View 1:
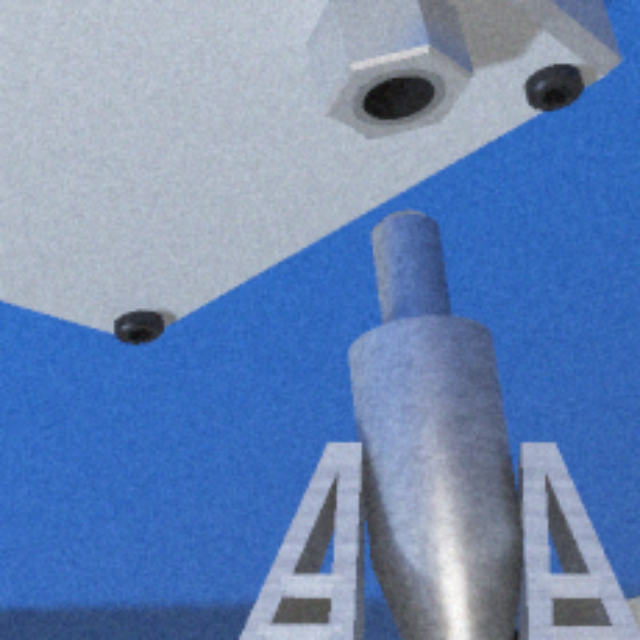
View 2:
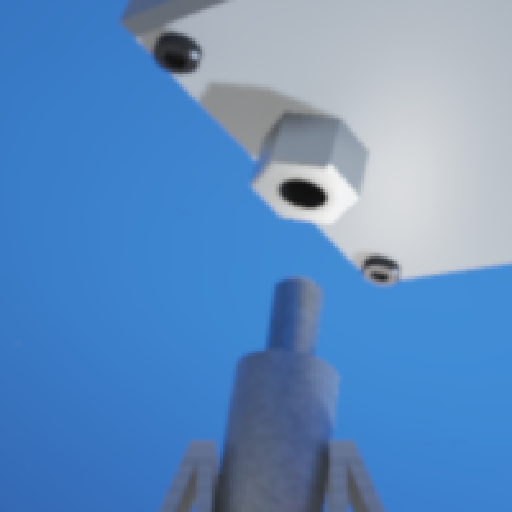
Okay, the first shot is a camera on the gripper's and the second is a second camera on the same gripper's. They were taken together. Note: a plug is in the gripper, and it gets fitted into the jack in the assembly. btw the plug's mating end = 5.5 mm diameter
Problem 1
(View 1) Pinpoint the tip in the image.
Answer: (404, 222)
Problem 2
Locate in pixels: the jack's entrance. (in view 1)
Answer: (398, 97)
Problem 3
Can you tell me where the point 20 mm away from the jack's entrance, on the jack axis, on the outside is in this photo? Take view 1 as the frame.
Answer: (451, 308)
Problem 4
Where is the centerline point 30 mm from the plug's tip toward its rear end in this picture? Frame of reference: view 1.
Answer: (452, 588)
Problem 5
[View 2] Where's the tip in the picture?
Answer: (299, 285)
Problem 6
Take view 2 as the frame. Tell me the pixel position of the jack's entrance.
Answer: (303, 193)
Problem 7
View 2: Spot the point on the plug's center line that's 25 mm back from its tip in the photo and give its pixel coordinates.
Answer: (270, 497)
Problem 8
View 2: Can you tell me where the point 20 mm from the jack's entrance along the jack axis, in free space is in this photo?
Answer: (265, 341)
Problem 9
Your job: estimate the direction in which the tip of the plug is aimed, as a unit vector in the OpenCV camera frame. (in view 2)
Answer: [0.13, -0.90, 0.41]
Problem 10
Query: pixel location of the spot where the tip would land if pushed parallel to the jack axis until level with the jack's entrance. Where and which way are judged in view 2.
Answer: (320, 199)
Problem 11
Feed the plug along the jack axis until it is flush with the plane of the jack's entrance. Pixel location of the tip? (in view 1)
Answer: (374, 99)
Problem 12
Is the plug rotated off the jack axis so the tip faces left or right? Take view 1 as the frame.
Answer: Right
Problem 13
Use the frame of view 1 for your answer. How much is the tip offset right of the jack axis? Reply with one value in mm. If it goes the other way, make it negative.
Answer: -2.0
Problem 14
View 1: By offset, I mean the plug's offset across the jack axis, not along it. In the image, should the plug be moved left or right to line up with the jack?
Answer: Right
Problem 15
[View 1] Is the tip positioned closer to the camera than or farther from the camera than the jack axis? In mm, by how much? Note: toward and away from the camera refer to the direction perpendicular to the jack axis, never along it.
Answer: Closer, 0.7 mm
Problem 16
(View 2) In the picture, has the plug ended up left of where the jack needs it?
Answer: No
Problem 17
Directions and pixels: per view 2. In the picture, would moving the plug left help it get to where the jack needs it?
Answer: Yes
